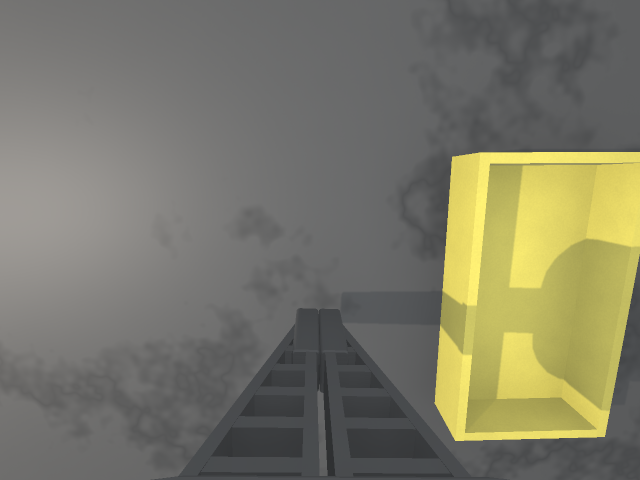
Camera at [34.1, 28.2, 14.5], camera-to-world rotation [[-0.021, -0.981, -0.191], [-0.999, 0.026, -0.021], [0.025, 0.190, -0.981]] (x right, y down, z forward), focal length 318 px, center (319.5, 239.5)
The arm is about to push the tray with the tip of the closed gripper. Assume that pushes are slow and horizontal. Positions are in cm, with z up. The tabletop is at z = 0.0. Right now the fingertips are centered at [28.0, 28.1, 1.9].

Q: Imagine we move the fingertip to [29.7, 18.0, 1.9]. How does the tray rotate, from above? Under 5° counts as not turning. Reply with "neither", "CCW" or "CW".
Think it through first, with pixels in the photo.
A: The push goes from [317, 325] to [555, 278].
In the photo, it goes mostly right.
The center of mass is at [523, 294]. Projected to the push's height, it's at [539, 303].
The push's line passes above the center of mass.
Pushing right, above the center of mass, turns it clockwise.
Answer: CW

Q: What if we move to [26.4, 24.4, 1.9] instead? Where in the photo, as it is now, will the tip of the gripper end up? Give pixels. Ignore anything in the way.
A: [402, 356]

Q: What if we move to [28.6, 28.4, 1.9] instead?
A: [310, 312]
